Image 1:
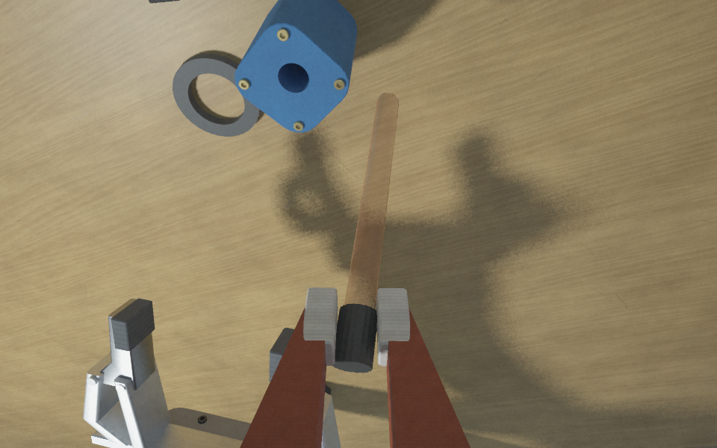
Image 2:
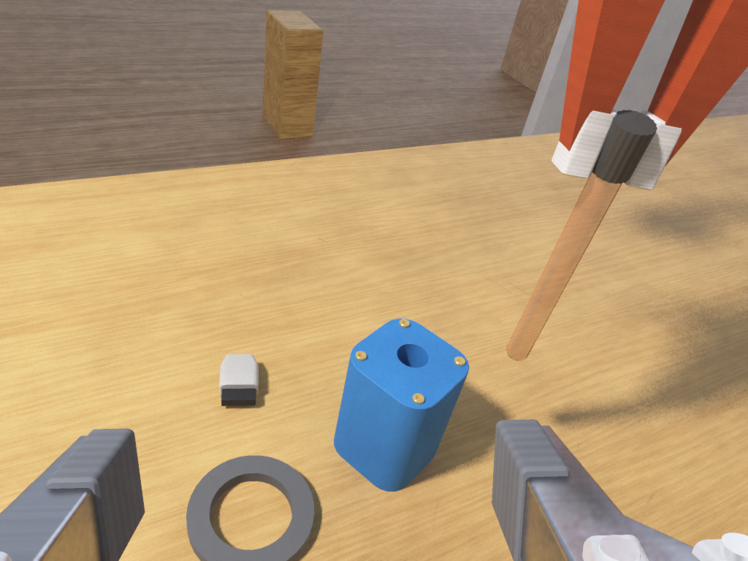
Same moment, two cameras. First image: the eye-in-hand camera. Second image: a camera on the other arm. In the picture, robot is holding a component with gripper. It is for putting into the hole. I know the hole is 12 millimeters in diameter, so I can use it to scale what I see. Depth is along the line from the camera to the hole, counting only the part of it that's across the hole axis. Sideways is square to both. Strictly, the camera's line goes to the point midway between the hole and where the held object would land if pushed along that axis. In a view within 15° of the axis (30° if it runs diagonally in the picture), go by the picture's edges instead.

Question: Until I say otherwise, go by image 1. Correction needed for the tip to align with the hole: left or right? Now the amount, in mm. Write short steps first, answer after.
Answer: Tip at [388, 101], hole at [293, 78]
Gap along the axis ≈ 9.2 mm
Pushed straight in, it lands at [388, 88]
Its miss has a component of 95.2 px right
Scale that way ≈ 2.61 px/mm
Offset = 95.2 / 2.61 = 36.5 mm
Answer: left, 36.5 mm
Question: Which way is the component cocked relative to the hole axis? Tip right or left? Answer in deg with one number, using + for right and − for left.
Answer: 2
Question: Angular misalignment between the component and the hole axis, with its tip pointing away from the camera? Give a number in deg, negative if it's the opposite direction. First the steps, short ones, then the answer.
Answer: Tip at [388, 101]
50 mm back along its center line: [373, 209]
If it were straight, that would be at [386, 189]
The difference has a component of 23.6 px farther from the camera
At about 2.54 px/mm, that's 23.6 / 2.54 = 9.3 mm
Its rear end leans asin(9.3 / 50) = 11° that way, so its tip points closer to the camera
Answer: -11
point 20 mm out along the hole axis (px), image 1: [284, 105]
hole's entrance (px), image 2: [412, 355]
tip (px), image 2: [516, 352]
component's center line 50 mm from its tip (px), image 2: [564, 259]
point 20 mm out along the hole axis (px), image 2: [424, 316]
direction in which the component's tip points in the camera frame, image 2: [-0.08, 0.63, 0.77]
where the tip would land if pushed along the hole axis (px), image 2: [508, 369]
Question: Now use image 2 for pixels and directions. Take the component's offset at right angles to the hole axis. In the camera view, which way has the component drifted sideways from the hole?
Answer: To the right
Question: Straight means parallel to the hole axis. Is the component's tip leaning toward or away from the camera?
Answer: It's leaning away from the camera.
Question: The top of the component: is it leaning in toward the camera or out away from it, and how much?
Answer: In toward the camera, 11 degrees
